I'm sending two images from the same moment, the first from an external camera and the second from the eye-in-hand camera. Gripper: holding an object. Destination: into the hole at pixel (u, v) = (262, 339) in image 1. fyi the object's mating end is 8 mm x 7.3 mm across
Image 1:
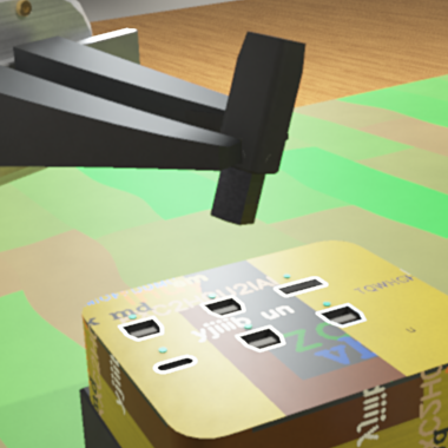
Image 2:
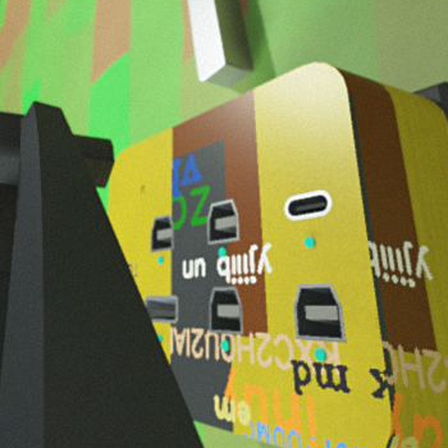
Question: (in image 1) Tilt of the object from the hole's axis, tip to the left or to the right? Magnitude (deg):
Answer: 15 degrees left
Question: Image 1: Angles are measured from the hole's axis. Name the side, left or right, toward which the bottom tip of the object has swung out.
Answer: left
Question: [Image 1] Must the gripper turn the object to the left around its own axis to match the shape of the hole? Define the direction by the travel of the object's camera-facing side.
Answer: Yes
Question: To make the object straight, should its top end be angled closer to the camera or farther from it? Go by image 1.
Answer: It should be angled closer to the camera.
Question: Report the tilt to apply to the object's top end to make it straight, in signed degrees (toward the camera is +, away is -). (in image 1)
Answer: +9°
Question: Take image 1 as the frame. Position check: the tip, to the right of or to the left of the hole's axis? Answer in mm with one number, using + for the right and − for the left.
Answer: -6
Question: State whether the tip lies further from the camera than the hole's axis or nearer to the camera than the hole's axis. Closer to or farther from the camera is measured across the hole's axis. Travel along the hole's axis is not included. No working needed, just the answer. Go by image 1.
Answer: Nearer
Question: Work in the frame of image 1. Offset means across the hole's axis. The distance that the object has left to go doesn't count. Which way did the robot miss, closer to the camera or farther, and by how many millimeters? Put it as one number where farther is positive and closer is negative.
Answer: -8 mm
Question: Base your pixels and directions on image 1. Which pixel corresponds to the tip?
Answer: (233, 220)
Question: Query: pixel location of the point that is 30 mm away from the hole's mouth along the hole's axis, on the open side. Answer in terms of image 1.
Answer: (258, 222)
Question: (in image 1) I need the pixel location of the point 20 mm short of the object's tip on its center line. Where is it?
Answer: (254, 131)
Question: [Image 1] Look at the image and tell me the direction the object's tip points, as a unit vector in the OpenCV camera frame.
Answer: [-0.20, 0.96, 0.17]
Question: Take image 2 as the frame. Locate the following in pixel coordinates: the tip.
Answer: (109, 161)
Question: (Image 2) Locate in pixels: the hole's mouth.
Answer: (222, 221)
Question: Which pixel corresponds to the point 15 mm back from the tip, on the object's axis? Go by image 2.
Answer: (34, 151)
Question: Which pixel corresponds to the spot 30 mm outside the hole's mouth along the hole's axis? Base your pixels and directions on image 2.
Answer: (103, 193)
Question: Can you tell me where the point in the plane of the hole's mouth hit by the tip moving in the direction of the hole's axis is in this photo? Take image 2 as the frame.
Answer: (249, 197)
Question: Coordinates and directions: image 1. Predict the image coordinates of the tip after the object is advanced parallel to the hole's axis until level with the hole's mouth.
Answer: (238, 356)
